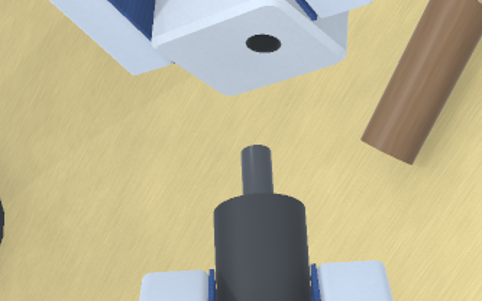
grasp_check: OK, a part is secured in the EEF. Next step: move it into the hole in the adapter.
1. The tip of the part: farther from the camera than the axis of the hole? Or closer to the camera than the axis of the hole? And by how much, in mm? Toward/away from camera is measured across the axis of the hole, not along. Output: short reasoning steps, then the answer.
Tip at [255, 151], hole at [263, 43]
Gap along the axis ≈ 21.8 mm
Pushed straight in, it lands at [263, 48]
Its miss has a component of 5.2 px farther from the camera
Scale that way ≈ 2.69 px/mm
Offset = 5.2 / 2.69 = 1.9 mm
=> Farther, 1.9 mm
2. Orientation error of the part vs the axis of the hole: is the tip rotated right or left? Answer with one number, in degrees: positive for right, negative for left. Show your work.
Tip at [255, 151]
20 mm back along its center line: [261, 250]
If it were straight, that would be at [248, 251]
The difference has a component of 12.5 px right
At about 5.48 px/mm, that's 12.5 / 5.48 = 2.3 mm
Its back end leans asin(2.3 / 20) = 7° that way, so its tip points left
=> -7
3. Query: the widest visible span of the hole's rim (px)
33 px
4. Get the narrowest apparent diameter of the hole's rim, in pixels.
17 px
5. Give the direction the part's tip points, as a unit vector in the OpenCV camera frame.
[-0.03, -0.95, 0.32]
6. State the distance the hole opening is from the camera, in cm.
19.8 cm
